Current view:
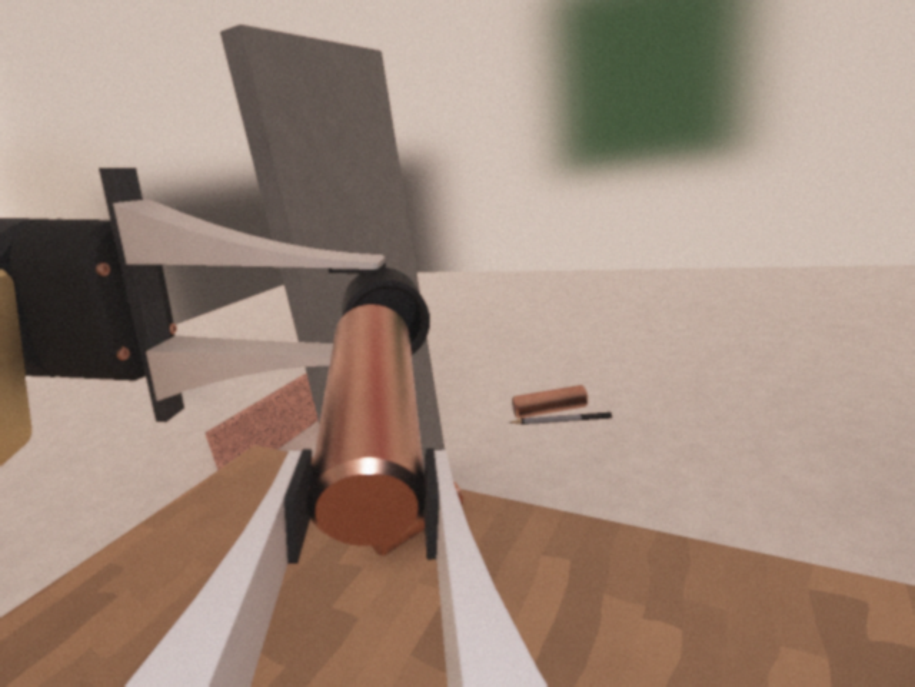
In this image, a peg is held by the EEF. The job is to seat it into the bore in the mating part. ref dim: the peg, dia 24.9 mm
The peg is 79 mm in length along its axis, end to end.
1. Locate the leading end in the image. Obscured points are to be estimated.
(372, 335)
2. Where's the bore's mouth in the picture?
(387, 323)
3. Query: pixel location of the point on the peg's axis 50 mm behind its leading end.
(369, 426)
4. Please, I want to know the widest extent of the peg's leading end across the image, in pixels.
62 px
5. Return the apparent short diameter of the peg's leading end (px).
54 px
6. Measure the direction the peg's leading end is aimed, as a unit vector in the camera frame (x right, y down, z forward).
[-0.13, -0.48, 0.87]
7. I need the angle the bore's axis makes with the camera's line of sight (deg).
18°
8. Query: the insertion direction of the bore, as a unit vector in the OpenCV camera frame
[-0.22, -0.34, 0.92]
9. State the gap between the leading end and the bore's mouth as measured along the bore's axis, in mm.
12.5 mm
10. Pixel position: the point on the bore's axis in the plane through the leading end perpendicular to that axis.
(390, 334)
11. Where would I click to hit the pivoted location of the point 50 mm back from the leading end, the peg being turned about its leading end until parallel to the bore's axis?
(384, 400)
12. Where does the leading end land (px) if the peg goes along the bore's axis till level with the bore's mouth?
(370, 324)
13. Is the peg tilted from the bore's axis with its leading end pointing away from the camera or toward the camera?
Toward
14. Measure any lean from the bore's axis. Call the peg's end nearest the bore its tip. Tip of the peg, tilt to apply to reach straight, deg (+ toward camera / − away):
-7°
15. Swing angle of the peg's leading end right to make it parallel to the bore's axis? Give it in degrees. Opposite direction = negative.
-6
